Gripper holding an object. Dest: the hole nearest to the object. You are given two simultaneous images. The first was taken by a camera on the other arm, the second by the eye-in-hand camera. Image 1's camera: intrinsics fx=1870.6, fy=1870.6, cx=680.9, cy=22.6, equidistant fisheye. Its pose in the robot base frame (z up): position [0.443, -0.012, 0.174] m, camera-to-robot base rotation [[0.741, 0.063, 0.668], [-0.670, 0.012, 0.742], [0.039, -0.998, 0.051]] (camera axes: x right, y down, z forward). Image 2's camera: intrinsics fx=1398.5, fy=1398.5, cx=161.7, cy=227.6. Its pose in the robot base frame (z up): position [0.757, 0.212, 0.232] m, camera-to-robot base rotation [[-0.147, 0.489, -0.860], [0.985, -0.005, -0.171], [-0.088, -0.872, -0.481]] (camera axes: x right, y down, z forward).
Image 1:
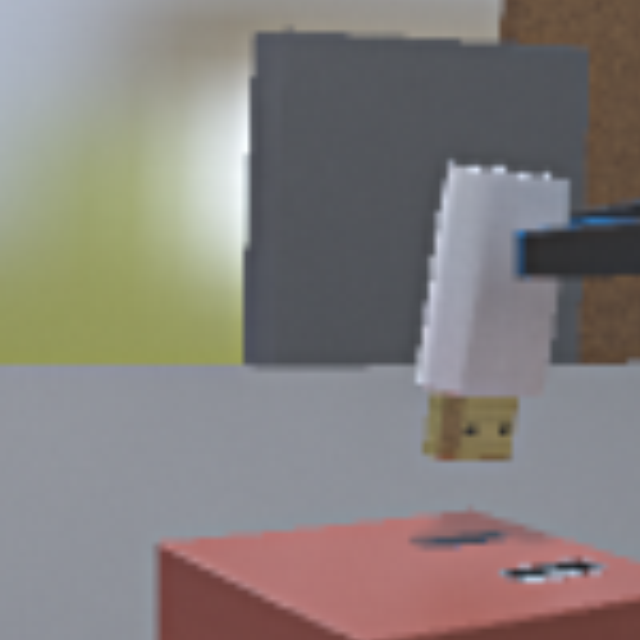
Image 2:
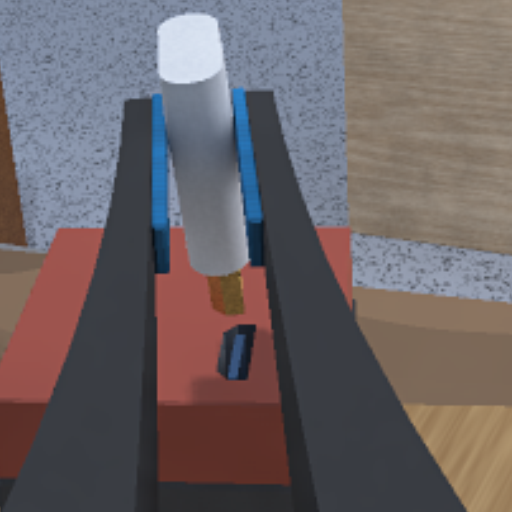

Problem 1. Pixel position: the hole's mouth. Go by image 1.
[463, 540]
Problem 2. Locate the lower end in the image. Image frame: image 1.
[471, 457]
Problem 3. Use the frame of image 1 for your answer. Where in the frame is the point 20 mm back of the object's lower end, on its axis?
[492, 309]
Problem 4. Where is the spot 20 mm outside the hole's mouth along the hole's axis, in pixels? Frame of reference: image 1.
[467, 393]
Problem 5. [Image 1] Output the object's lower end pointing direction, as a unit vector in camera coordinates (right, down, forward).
[-0.14, 0.99, -0.08]
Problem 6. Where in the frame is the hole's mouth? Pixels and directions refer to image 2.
[235, 351]
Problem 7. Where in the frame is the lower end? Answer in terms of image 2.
[226, 287]
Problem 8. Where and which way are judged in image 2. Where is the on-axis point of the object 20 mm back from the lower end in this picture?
[207, 168]
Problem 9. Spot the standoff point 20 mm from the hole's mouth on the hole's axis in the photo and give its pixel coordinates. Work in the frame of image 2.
[226, 232]
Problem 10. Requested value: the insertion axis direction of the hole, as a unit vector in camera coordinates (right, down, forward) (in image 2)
[0.09, 0.87, 0.48]
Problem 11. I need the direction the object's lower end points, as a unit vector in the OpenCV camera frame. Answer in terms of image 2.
[0.15, 0.82, 0.55]
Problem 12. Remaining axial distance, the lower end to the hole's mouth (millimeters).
11 mm
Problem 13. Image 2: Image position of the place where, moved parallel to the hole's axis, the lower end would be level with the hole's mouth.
[231, 353]
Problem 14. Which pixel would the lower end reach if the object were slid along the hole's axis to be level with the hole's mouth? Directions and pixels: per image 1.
[469, 540]
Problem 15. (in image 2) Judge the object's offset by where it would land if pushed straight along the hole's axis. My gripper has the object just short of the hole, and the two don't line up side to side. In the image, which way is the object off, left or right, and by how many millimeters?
Left, 1 mm
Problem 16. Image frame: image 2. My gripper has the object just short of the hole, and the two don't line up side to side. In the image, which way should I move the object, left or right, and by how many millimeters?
Right, 1 mm
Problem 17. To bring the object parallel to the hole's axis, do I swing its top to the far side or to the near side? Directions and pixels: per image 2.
Far side
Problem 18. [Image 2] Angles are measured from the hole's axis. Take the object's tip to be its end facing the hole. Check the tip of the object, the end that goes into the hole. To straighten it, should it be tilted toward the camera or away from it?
Toward the camera
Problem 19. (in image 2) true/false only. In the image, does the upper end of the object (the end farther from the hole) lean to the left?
true
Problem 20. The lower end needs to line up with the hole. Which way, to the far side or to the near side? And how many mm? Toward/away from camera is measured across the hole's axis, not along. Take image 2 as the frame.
1 mm to the far side
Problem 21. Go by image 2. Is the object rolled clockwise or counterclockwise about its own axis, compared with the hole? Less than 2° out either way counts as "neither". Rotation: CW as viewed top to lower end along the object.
Counterclockwise
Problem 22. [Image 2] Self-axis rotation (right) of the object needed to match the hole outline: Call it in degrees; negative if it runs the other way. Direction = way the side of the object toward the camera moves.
-9
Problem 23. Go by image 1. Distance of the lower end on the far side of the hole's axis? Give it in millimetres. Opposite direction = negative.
0
